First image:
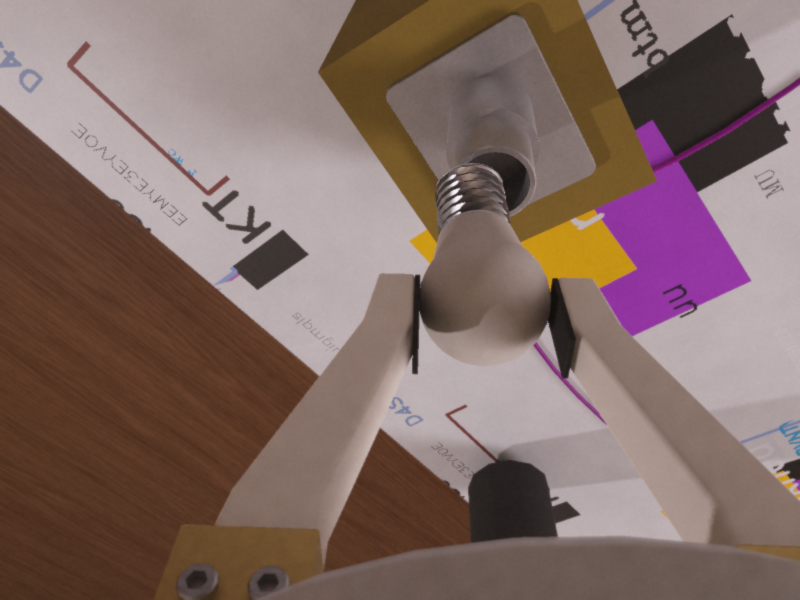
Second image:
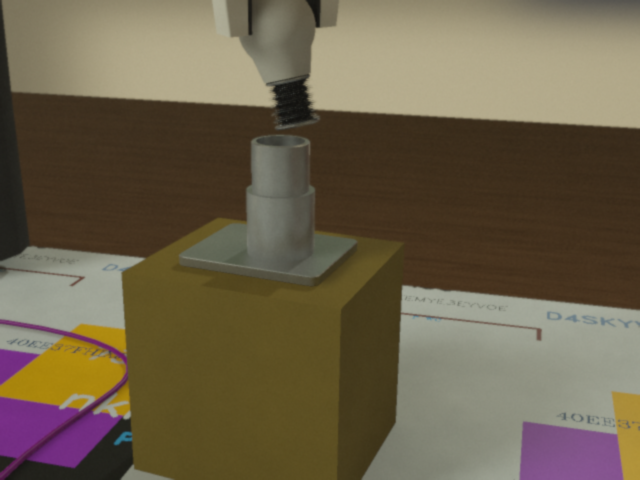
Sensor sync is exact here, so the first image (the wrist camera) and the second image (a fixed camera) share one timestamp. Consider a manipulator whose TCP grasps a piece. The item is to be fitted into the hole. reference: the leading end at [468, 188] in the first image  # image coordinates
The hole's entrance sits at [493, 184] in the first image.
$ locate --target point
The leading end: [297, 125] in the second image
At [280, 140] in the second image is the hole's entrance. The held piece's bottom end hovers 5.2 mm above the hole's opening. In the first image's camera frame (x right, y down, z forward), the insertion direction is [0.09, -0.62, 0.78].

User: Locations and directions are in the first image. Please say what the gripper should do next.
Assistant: Swing the piece's tail end 5 degrees to the left and 14 degrees toward the viewer, pivoting on its leading end. Shift the piece 6.1 mm to the right and 2.2 mm away from the viewer. Then push it straight in.
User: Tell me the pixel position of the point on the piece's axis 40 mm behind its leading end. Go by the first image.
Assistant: [486, 320]
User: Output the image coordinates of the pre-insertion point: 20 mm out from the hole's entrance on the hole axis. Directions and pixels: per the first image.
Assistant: [495, 227]
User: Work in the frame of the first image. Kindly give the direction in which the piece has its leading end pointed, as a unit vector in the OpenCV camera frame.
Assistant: [-0.03, -0.78, 0.62]
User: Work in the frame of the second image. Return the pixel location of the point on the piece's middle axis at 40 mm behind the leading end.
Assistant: [273, 12]
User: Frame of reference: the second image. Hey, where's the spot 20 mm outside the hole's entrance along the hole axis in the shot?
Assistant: [280, 84]
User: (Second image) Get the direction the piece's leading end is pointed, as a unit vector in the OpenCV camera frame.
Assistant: [0.21, 0.96, 0.20]
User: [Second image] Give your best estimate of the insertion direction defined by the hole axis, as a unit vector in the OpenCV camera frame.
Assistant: [-0.01, 0.95, 0.32]
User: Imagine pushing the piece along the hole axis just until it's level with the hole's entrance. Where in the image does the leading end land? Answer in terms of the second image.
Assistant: [297, 139]
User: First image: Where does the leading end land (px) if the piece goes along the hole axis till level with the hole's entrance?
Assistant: [468, 177]
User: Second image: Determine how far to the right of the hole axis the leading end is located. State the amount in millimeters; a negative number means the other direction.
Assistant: 6.1
